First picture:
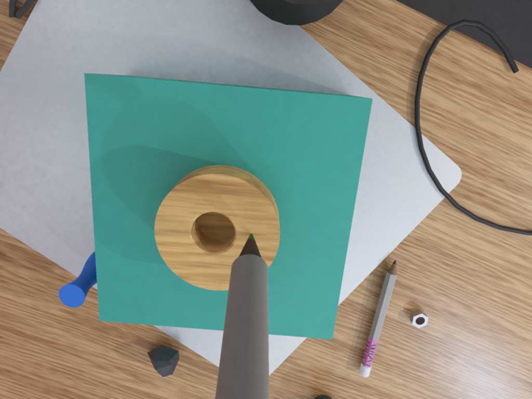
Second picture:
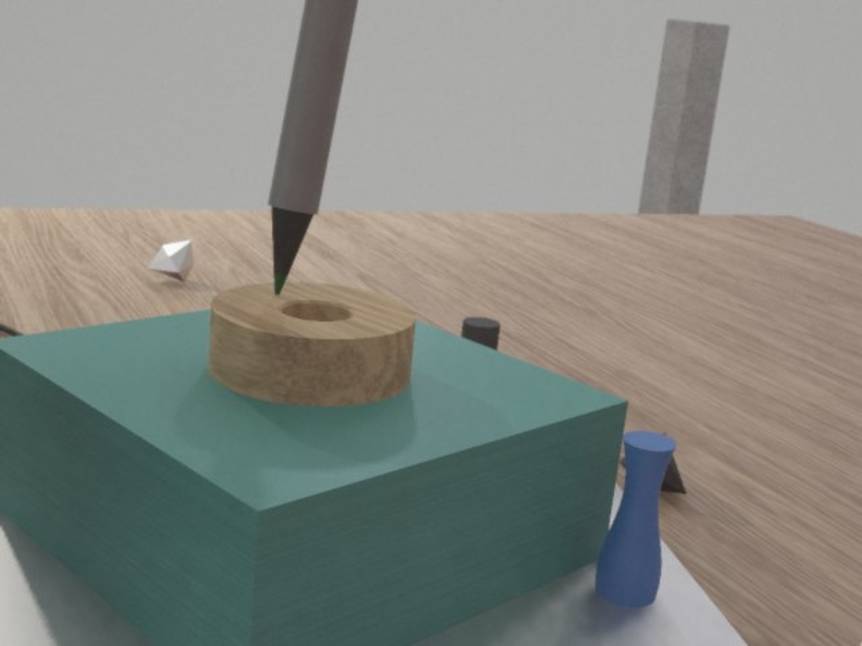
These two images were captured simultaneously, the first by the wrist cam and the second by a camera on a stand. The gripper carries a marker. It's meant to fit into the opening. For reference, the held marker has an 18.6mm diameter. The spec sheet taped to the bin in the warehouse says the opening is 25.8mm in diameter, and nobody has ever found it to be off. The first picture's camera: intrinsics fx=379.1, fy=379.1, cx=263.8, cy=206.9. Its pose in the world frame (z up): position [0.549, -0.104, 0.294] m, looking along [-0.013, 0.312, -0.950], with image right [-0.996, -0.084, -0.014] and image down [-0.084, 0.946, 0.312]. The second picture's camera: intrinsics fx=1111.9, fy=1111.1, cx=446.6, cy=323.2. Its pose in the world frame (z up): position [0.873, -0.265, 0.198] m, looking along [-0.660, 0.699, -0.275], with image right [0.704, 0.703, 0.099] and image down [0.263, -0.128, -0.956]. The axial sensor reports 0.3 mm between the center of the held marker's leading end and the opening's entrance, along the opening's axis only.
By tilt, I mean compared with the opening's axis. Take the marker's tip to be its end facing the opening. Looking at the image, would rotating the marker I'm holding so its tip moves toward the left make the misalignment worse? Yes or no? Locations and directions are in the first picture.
Yes

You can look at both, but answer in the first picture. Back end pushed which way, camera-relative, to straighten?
Toward the camera.

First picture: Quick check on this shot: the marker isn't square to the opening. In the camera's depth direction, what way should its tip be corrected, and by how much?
Away from the camera, 10°

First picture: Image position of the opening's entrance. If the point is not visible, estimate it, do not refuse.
(213, 233)

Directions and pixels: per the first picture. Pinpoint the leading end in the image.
(251, 235)

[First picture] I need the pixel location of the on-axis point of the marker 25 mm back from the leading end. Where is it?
(250, 260)

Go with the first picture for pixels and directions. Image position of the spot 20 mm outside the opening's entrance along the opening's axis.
(207, 247)

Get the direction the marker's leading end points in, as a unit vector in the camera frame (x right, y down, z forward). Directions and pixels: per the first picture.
[0.00, -0.48, 0.88]

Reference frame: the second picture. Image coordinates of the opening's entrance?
(316, 310)

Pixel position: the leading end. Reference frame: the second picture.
(277, 294)

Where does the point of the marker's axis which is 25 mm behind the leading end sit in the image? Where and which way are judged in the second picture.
(289, 228)

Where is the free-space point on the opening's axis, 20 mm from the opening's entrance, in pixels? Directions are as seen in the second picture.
(320, 256)

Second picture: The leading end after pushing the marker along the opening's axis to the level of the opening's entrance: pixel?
(277, 295)

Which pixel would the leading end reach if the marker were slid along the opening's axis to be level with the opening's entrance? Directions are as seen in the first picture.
(251, 234)
